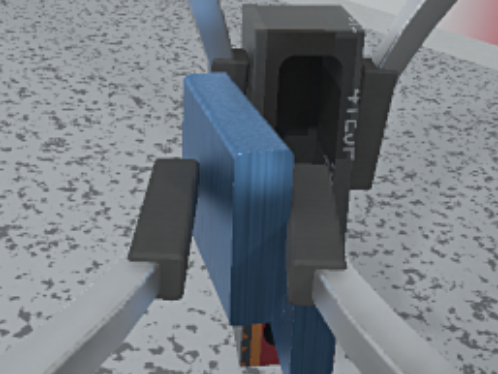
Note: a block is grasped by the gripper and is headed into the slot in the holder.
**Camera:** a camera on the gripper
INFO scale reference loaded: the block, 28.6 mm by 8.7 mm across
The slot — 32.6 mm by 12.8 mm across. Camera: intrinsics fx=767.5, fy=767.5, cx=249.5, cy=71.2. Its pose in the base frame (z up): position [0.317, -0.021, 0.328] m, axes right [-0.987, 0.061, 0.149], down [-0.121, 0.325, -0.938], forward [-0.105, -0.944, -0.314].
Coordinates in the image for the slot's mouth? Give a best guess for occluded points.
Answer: (306, 132)
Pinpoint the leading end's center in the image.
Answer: (205, 144)
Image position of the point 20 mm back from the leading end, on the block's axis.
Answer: (232, 192)
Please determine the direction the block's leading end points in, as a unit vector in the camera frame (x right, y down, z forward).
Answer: [-0.28, -0.30, 0.91]
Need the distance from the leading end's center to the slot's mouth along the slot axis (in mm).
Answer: 7
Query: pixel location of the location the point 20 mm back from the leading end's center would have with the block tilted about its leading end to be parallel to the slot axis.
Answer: (214, 195)
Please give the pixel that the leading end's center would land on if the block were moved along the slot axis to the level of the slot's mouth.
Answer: (202, 130)
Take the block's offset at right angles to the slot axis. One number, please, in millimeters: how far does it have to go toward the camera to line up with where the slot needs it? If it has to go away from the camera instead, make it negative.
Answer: -8 mm
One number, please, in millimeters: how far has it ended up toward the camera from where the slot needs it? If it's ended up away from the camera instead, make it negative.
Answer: +8 mm
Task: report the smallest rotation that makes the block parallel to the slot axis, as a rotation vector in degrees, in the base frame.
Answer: [-2, 0, -9]
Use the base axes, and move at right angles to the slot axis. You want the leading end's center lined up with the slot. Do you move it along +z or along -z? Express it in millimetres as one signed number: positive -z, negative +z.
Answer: -2
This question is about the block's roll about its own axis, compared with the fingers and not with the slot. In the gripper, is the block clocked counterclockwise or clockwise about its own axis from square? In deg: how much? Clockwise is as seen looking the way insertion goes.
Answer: 0.3° counterclockwise
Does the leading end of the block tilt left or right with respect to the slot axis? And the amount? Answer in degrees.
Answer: 8.5° left
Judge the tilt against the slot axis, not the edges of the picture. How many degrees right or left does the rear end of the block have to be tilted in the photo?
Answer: 8.5° left.
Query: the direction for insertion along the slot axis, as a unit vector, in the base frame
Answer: [0.07, -1.00, -0.01]
